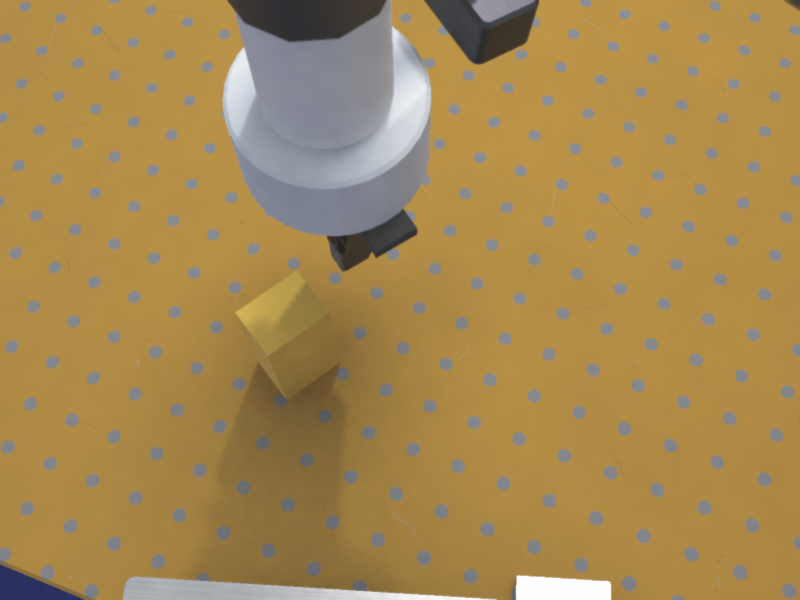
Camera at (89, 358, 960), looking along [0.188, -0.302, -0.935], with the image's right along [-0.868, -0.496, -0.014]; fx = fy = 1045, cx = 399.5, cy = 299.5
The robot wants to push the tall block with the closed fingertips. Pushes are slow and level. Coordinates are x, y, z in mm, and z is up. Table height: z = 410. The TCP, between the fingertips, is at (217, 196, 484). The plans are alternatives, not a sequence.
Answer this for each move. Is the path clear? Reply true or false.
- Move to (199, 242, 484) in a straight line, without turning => false
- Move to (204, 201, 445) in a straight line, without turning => true
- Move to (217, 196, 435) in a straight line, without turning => true
